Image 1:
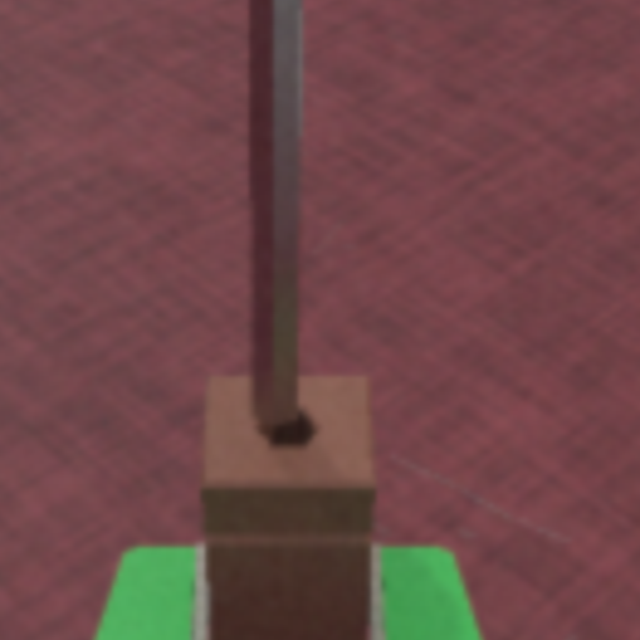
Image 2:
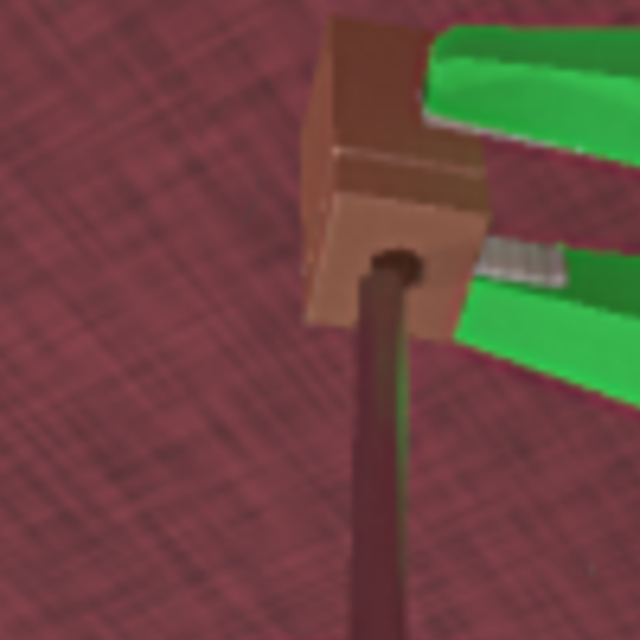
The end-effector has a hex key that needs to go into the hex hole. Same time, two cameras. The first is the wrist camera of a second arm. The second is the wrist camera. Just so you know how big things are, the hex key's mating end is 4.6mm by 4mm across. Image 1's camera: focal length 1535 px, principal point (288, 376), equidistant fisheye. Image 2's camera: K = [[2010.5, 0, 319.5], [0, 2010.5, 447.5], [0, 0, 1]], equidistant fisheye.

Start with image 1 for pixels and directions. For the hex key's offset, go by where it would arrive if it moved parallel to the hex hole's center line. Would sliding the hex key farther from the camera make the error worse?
Yes
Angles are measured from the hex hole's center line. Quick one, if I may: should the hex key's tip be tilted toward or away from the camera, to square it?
Away
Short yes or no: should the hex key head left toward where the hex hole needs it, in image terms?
No
